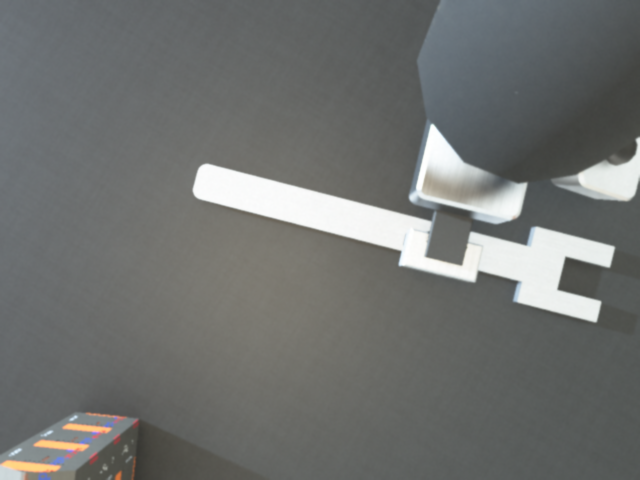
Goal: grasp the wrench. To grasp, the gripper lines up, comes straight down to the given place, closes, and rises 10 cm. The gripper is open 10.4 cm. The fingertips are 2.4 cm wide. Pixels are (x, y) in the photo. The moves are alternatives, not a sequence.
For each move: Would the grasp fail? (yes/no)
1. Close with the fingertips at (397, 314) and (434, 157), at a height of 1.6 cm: yes
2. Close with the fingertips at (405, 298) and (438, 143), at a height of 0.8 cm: no
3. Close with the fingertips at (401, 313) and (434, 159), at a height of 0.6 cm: no
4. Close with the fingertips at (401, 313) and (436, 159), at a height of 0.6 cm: no
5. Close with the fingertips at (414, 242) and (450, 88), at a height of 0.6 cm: yes
